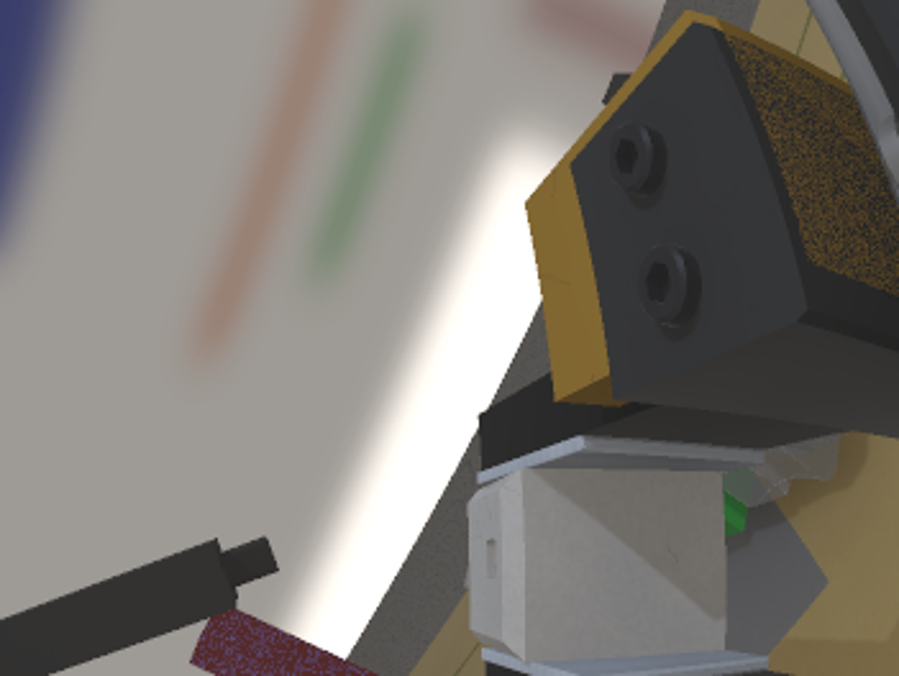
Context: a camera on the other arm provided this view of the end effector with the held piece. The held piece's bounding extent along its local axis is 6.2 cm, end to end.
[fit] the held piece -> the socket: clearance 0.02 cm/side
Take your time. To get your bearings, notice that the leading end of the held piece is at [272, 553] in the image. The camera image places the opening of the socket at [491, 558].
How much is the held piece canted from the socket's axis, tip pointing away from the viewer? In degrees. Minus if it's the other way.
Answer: 4
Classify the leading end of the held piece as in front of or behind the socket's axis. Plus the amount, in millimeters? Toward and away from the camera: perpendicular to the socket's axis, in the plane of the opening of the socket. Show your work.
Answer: Tip at [272, 553], socket at [491, 558]
Gap along the axis ≈ 23.4 mm
Pushed straight in, it lands at [491, 548]
Its miss has a component of 0.8 px toward the viewer
Scale that way ≈ 2.37 px/mm
Offset = 0.8 / 2.37 = 0.3 mm
=> in front, 0.3 mm
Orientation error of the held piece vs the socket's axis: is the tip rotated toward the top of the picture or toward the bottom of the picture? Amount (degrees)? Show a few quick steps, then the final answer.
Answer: Tip at [272, 553]
30 mm back along its center line: [17, 646]
If it were straight, that would be at [9, 558]
The difference has a component of 86.9 px toward the bottom of the picture
At about 8.81 px/mm, that's 86.9 / 8.81 = 9.9 mm
Its tail end leans asin(9.9 / 30) = 19° that way, so its tip points toward the top of the picture
=> up, 19°
